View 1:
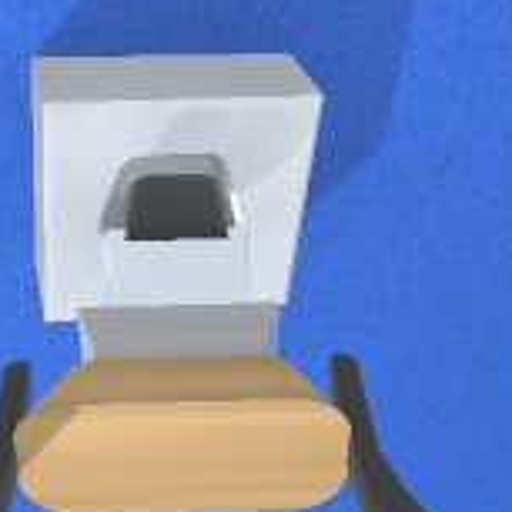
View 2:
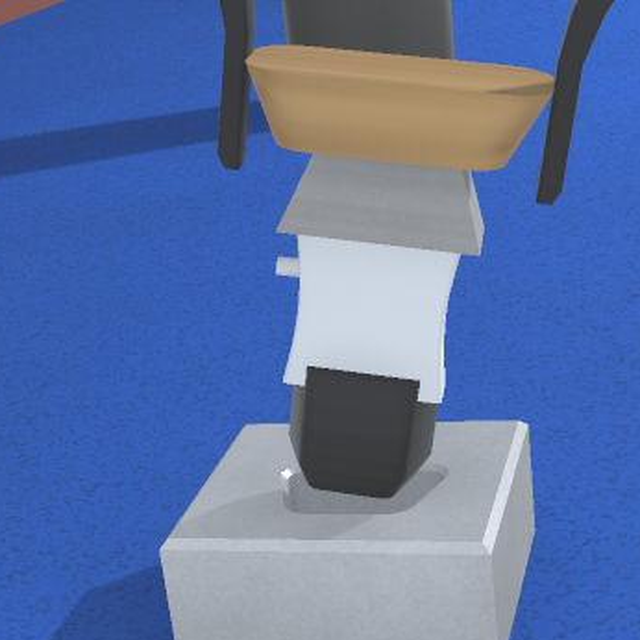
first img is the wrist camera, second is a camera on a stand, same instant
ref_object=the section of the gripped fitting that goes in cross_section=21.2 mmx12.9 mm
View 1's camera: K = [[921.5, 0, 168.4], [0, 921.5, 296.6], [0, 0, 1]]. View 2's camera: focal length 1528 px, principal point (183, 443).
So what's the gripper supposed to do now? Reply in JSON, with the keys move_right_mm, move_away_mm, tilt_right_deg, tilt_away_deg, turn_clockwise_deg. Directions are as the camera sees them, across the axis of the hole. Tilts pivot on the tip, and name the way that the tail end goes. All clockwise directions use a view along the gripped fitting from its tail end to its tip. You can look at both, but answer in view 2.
{"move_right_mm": 0.3, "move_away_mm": 0.6, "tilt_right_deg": -12, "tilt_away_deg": 2, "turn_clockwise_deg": 6}
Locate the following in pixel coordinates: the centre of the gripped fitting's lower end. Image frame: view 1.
(175, 201)
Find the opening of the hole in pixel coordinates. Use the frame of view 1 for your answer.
(172, 198)
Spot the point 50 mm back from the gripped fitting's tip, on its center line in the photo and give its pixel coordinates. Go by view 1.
(180, 406)
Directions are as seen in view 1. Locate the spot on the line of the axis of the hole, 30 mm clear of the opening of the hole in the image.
(215, 302)
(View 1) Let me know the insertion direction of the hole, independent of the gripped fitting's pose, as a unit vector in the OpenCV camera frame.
[-0.21, -0.59, 0.78]
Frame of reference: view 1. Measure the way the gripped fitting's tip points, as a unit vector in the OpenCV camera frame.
[-0.01, -0.60, 0.80]
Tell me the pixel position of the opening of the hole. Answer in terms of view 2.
(356, 488)
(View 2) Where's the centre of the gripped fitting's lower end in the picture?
(353, 478)
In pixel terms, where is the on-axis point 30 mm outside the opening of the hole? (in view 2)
(334, 293)
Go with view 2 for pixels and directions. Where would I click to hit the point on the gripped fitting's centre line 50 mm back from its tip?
(391, 139)
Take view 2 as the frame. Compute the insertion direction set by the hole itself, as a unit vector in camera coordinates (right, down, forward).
[0.15, 0.91, 0.38]
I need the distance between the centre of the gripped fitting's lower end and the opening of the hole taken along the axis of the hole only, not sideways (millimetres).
1.9 mm
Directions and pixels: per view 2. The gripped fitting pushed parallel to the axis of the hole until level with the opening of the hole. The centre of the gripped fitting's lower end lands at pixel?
(354, 490)
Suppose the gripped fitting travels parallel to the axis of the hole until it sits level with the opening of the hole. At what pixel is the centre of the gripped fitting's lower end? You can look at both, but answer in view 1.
(173, 195)
